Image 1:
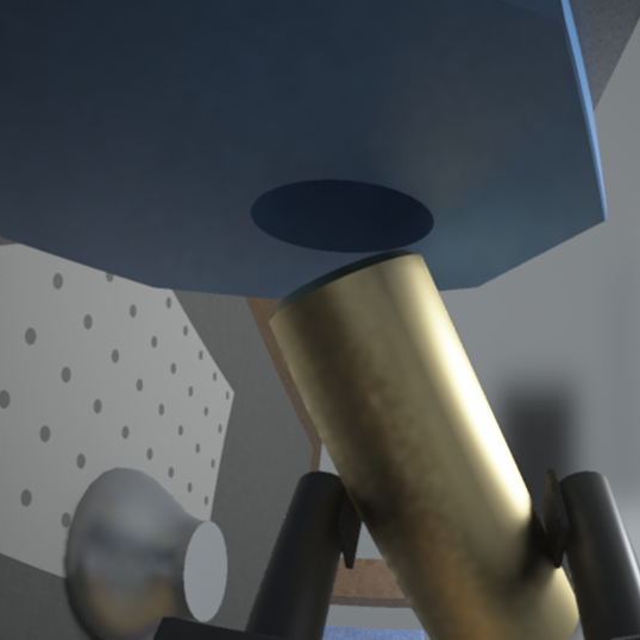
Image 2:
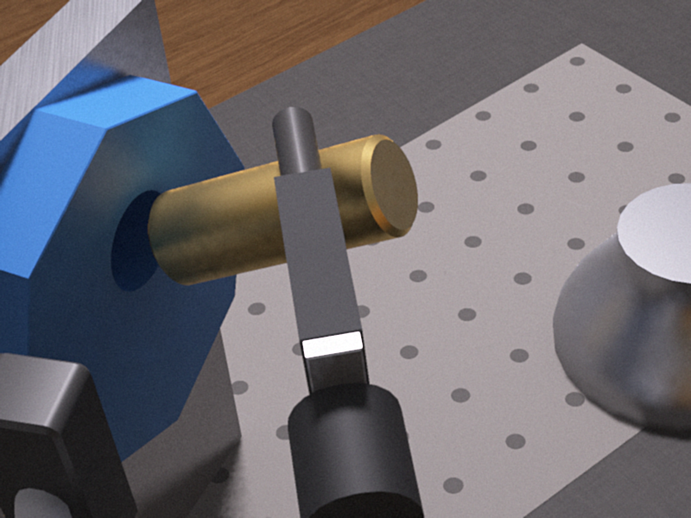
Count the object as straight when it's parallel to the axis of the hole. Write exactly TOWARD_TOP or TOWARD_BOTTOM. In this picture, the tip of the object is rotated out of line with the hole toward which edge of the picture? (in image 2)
TOWARD_BOTTOM

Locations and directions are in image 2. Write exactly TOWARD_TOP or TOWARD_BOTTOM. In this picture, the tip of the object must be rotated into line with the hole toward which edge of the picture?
TOWARD_TOP

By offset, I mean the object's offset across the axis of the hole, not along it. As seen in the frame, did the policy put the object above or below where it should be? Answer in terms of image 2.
Above

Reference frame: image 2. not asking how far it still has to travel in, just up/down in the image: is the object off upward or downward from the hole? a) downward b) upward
b

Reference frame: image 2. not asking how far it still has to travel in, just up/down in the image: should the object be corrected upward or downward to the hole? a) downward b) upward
a

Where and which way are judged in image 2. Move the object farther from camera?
No

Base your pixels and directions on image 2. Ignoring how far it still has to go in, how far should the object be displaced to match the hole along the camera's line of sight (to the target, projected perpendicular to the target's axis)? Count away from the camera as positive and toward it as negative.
-3.7 mm

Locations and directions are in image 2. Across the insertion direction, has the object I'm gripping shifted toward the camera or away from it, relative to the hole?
It has shifted away from the camera.

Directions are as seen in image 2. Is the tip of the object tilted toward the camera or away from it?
away
